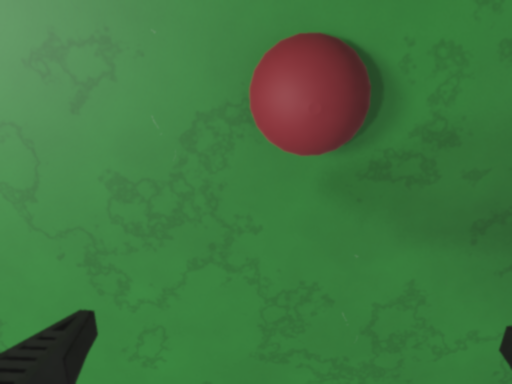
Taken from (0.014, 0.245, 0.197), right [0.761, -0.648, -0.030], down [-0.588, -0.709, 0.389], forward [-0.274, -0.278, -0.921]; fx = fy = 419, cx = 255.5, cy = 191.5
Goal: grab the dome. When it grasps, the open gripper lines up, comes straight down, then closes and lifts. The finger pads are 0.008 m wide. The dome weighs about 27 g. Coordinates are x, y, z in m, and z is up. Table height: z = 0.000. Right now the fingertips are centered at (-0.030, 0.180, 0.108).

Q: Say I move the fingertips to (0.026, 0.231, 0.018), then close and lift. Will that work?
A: No

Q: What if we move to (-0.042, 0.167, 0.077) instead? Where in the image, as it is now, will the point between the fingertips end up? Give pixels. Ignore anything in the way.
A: (288, 309)

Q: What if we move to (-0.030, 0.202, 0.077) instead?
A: (249, 221)

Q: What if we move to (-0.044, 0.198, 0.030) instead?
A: (236, 198)

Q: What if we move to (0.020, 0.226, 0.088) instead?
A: (336, 60)

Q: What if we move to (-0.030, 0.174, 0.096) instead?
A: (308, 315)

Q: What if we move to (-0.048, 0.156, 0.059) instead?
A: (292, 305)

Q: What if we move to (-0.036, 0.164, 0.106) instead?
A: (314, 370)
